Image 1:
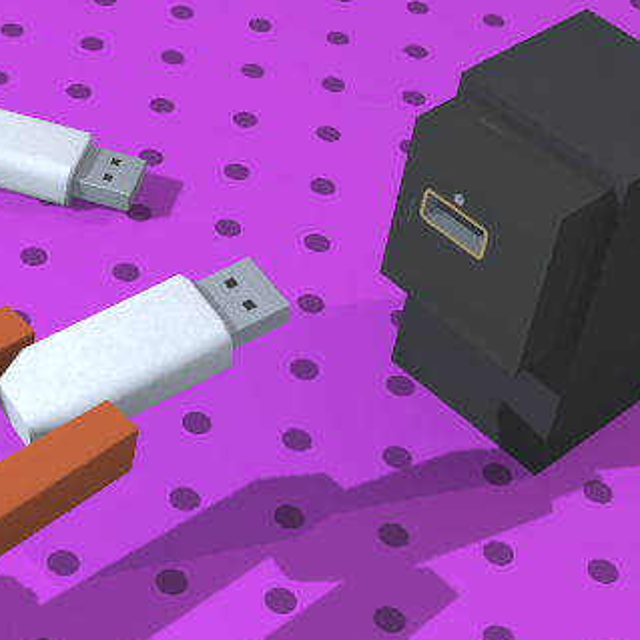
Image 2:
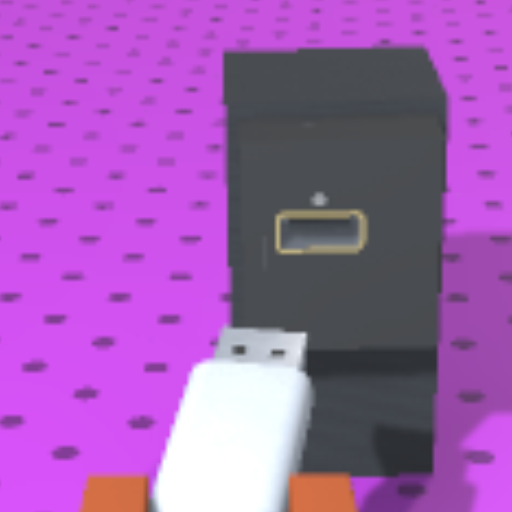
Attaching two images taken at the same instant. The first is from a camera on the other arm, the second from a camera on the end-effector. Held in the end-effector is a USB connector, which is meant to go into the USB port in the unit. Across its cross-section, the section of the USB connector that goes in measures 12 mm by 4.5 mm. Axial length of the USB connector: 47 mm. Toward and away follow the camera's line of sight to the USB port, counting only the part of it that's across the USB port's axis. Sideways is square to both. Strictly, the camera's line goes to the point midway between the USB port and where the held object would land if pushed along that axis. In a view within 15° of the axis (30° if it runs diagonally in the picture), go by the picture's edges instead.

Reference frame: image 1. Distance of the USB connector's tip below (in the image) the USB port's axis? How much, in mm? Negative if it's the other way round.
-5.7
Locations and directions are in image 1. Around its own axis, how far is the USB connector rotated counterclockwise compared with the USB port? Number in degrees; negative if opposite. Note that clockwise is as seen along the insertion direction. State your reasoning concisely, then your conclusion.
Across its tip, its midline runs from (249, 264) to (290, 313)
Matched to the USB port, that would run from (249, 265) to (290, 312)
So it's rolled about 2° clockwise
Answer: -2
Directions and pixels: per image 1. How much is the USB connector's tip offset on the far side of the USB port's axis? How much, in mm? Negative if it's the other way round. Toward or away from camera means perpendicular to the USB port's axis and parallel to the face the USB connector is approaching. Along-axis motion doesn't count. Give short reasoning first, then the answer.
Image 1: tip at (269, 288), USB port at (453, 223)
Image 2: tip at (265, 342), USB port at (319, 232)
Let g be the gap along the axis, d the offset away from image 1's camera, and s the offset downward in image 1
s ≈ -5.7 mm
In image 1 it looks 30.7 mm out along the axis: 0.75 g + 0.66 d + 0.01 s = 30.7
In image 2 it looks -10.0 mm across the axis (right is positive): -0.68 d + 0.73 s = -10.0
Solving: g = 33.5 mm, d = 8.6 mm
Answer: 8.6
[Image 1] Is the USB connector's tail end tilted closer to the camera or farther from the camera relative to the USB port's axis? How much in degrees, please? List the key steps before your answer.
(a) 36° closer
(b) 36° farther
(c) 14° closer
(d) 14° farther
If it were straight, the USB connector would be seen about 54° from end-on
It's seen about 68° from end-on
Its tail end leans 68 - 54 = 14° farther from the camera, so its tip points closer to the camera
Answer: d
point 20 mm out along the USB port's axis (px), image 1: (372, 270)
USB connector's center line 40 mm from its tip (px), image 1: (51, 395)
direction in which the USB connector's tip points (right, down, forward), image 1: [0.84, -0.36, 0.40]
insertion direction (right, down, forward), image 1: [0.72, -0.32, 0.61]
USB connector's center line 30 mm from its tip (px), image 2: (229, 473)
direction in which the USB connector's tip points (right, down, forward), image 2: [0.17, -0.63, 0.76]
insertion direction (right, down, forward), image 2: [0.00, -0.49, 0.87]
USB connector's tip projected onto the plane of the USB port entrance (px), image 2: (259, 257)
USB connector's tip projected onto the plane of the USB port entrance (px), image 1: (407, 211)
